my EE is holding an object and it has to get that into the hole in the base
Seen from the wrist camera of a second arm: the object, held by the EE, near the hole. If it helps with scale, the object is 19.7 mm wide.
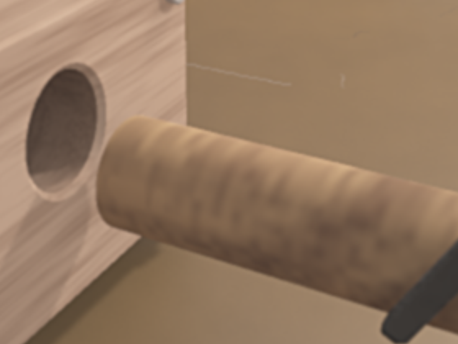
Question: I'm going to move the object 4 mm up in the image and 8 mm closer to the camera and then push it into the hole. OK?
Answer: Yes. It's already straight, so go ahead.

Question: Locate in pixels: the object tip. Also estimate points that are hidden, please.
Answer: (129, 172)

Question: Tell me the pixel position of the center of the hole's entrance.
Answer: (68, 132)

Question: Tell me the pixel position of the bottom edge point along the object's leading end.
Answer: (114, 227)

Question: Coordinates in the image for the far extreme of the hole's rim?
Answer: (99, 141)

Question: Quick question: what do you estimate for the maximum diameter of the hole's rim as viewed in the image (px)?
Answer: 127

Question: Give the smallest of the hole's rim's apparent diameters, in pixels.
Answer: 69

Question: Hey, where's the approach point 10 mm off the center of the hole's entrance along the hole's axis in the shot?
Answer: (119, 145)

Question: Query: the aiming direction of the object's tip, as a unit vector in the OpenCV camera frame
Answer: [-0.85, -0.26, 0.45]

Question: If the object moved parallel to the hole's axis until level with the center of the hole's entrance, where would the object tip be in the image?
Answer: (88, 161)
